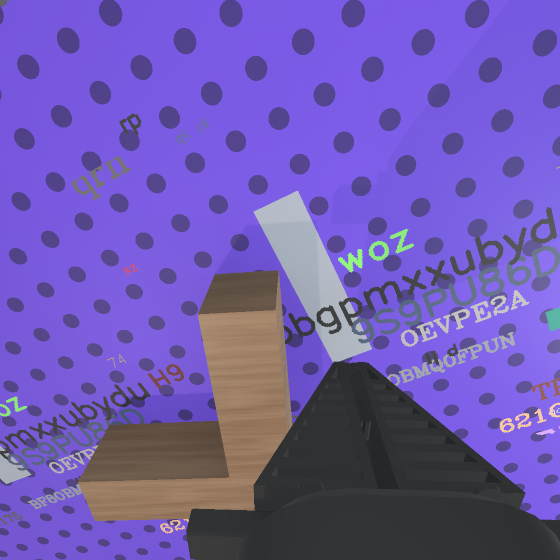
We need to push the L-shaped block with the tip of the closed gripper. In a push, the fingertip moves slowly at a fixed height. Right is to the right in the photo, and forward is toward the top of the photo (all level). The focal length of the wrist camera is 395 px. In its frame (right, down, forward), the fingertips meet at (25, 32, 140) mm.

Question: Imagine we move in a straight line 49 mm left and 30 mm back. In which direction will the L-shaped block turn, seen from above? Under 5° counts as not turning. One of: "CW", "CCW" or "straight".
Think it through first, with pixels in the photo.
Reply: The push goes from (349, 370) to (217, 430).
In the photo, it goes mostly left.
The center of mass is at (221, 428). Projected to the push's height, it's at (217, 444).
The push's line passes above the center of mass.
Pushing left, above the center of mass, turns it counterclockwise.
Answer: CCW

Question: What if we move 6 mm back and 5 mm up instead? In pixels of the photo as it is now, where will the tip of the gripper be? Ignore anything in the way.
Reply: (350, 392)

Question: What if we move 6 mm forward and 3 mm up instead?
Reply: (352, 364)
